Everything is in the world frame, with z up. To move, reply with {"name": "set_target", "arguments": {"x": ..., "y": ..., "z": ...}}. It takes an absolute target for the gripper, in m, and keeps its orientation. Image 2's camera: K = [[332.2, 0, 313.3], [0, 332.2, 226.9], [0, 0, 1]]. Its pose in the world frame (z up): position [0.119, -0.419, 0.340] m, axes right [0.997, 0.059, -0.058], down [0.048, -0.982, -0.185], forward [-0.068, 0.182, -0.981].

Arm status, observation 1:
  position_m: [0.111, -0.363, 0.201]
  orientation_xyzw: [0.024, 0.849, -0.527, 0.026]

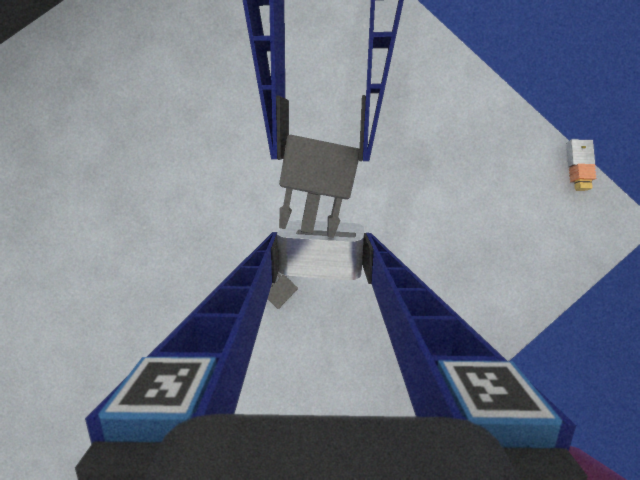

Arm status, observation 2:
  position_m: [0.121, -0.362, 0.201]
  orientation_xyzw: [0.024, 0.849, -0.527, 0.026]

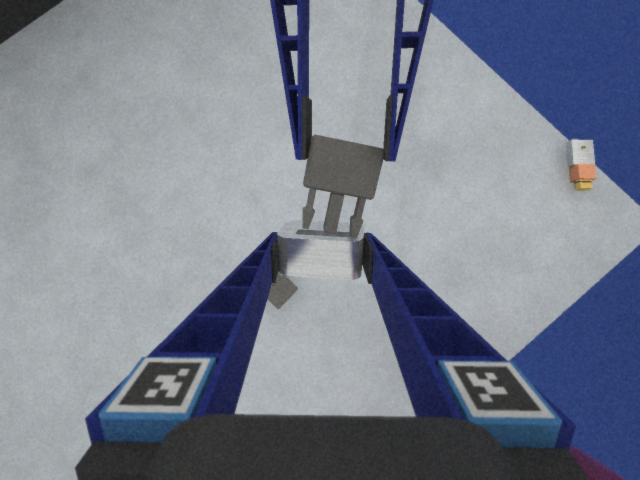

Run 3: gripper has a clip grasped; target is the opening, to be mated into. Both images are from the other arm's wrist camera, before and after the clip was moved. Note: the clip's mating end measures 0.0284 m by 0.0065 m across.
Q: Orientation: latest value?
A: [0.024, 0.849, -0.527, 0.026]
